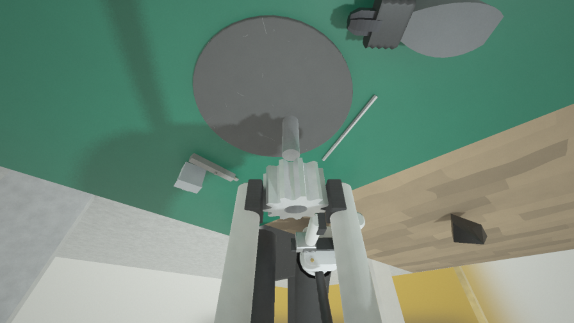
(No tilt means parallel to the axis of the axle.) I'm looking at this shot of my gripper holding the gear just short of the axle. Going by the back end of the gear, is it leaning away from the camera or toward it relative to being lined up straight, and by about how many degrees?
Away from the camera, 6°
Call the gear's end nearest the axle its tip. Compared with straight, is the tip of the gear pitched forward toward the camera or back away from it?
The tip is pitched forward toward the camera.
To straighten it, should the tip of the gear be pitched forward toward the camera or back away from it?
The tip should be pitched back away from the camera.
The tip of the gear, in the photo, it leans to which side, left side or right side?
left
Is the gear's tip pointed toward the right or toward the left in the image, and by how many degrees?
Toward the left, 2°
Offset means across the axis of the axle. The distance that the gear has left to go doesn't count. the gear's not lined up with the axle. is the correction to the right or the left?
to the left
